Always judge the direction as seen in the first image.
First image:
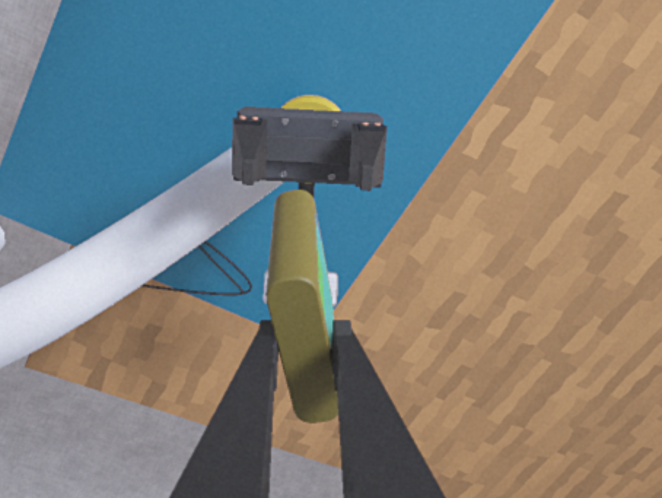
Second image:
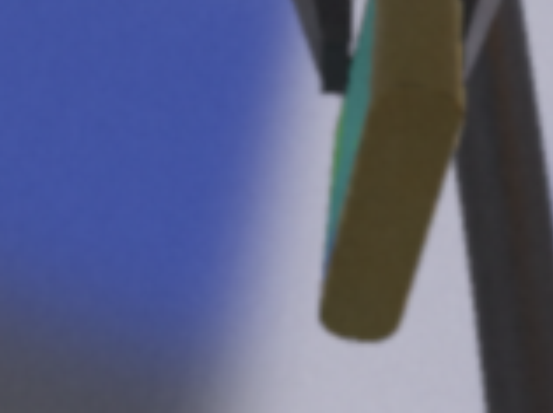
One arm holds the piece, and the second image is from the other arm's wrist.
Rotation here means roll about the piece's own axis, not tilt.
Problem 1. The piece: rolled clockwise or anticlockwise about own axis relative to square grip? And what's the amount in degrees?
anticlockwise, 9.9 degrees

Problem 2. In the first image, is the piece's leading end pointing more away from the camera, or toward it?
away

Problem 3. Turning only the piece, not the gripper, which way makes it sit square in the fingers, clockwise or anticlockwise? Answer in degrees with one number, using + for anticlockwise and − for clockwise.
-9.9
